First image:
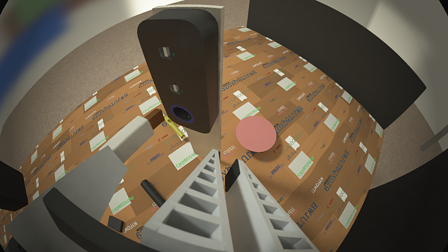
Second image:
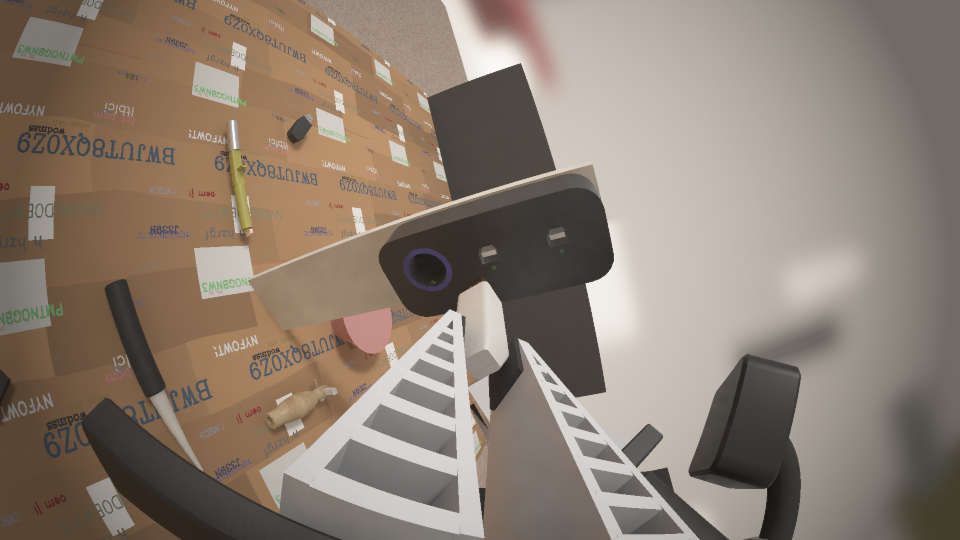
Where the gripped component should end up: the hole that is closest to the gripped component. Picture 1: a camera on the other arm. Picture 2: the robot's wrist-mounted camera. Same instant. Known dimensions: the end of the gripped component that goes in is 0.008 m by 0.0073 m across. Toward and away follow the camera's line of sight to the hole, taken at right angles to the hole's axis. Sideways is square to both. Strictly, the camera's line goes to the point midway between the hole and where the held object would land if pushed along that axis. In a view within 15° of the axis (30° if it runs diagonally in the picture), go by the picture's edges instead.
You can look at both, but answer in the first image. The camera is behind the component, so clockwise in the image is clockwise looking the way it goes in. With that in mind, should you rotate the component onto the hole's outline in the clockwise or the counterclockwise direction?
Rotate it in the clockwise direction.

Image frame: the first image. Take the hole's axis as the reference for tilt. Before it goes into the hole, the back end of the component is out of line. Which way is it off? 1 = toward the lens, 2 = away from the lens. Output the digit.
1

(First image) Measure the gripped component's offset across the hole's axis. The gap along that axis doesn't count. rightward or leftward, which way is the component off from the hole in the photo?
rightward

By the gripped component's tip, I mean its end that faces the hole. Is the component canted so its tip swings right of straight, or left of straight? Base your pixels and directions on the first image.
Right

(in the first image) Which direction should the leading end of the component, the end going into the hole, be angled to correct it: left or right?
left
